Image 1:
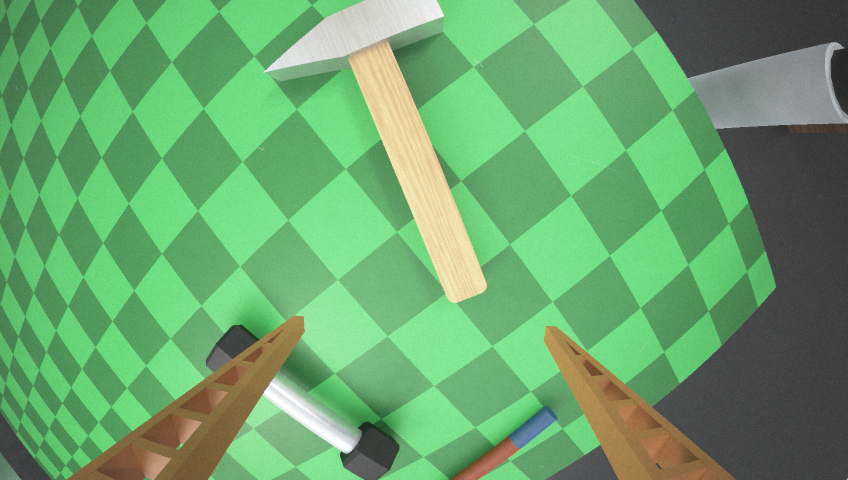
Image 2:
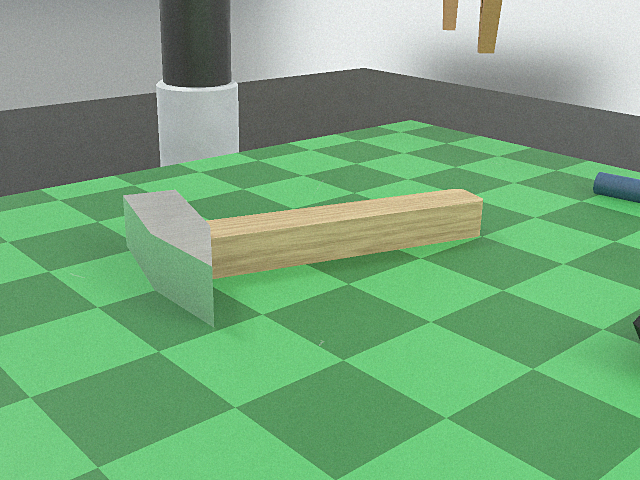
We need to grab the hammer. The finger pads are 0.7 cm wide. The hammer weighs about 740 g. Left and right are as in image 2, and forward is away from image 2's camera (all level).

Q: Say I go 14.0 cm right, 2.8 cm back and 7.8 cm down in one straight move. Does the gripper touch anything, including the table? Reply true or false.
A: false
